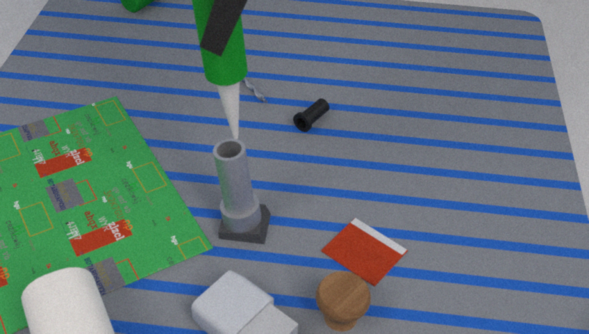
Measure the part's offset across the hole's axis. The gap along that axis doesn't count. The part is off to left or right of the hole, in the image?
Right
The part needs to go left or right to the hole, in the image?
Left
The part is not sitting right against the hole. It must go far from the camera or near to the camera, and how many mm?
Far from the camera, by 1.3 mm.
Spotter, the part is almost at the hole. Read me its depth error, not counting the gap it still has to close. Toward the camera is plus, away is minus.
+1.3 mm
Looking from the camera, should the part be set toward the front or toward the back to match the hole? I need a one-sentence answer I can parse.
It should be set toward the back.
